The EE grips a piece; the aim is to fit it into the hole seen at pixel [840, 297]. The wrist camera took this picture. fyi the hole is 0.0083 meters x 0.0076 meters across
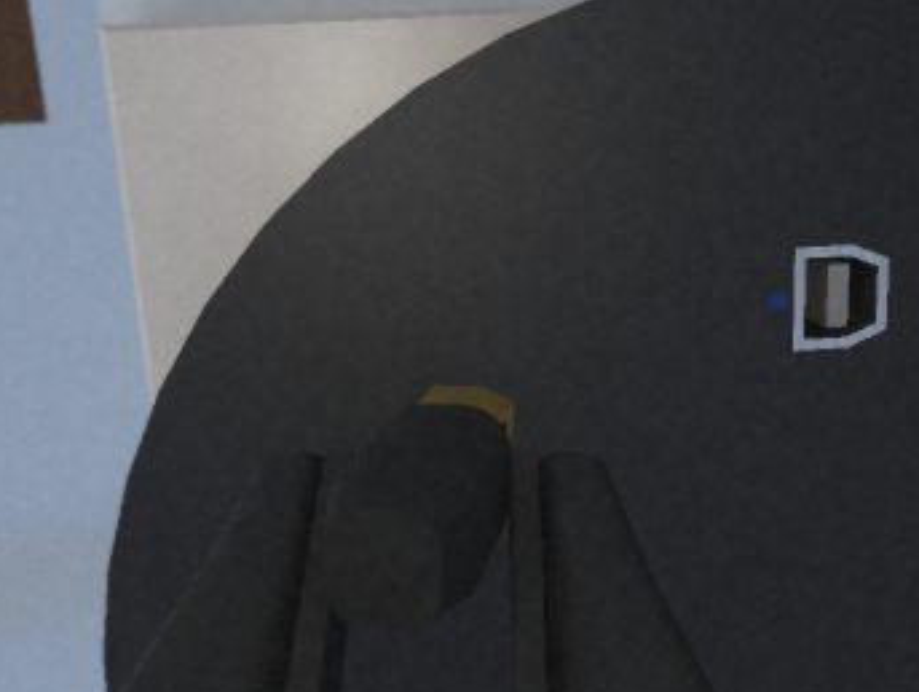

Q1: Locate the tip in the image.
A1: x=474, y=428
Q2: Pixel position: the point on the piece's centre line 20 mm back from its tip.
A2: x=426, y=503
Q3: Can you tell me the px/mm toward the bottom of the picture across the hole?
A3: 9.9
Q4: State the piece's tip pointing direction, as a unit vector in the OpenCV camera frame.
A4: [0.16, -0.28, 0.95]
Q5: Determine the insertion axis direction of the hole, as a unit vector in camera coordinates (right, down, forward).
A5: [-0.09, -0.26, 0.96]
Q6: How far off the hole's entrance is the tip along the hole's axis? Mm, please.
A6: 10.1 mm
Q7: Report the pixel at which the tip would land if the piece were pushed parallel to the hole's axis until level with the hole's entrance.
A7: x=466, y=401
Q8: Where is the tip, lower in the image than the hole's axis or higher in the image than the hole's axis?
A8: Lower
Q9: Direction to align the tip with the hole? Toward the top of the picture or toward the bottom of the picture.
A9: Up
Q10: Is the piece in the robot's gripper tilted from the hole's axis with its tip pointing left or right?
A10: Right
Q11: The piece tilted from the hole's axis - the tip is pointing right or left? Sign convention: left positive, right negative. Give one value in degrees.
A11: -14.6
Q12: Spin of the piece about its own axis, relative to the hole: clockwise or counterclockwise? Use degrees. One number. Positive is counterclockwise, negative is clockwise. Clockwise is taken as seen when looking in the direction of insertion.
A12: -2.9
